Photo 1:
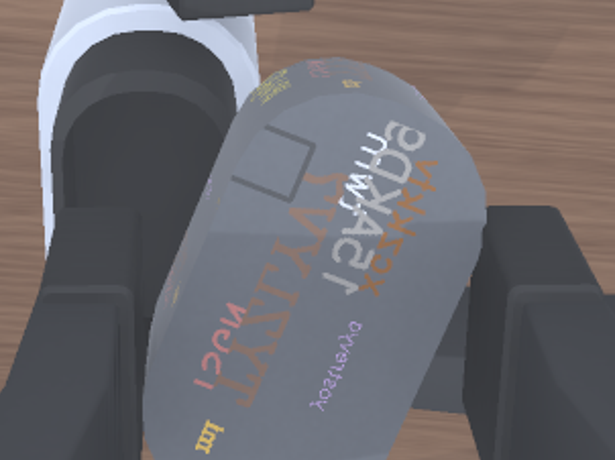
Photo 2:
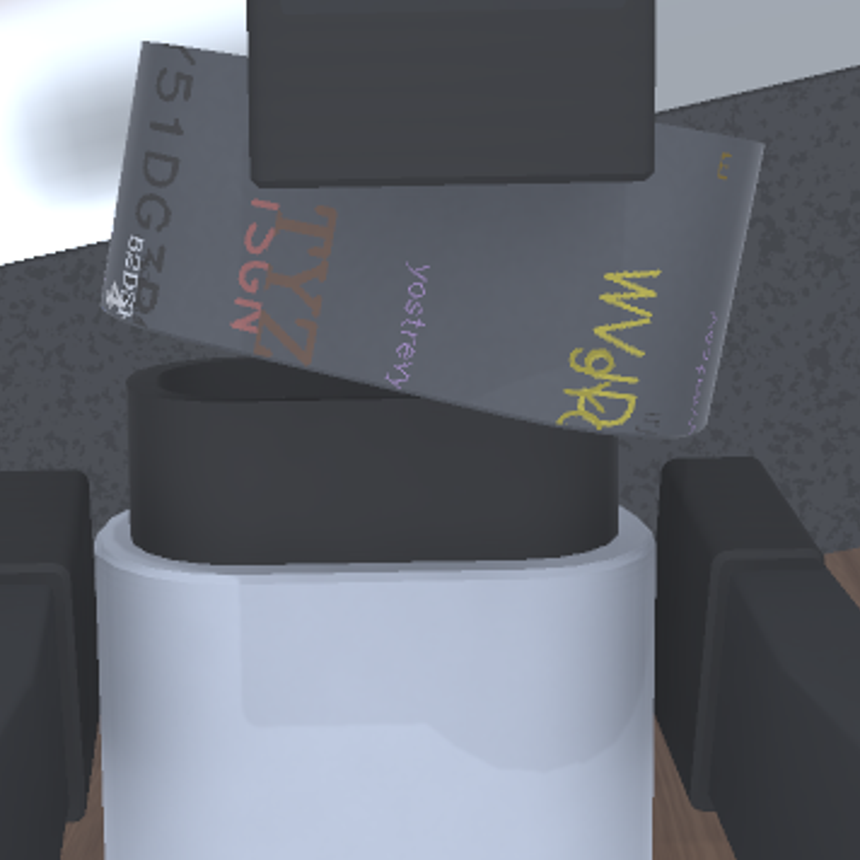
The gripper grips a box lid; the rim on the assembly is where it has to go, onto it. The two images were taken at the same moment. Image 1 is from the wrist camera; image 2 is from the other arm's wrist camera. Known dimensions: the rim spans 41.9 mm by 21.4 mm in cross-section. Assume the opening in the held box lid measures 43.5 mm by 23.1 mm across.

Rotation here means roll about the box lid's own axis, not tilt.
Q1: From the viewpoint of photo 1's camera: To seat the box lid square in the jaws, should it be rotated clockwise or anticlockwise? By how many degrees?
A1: anticlockwise, 22°

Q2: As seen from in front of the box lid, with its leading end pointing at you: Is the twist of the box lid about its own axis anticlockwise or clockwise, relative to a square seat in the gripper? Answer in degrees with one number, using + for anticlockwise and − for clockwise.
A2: 22

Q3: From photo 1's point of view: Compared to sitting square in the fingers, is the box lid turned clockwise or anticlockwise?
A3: clockwise
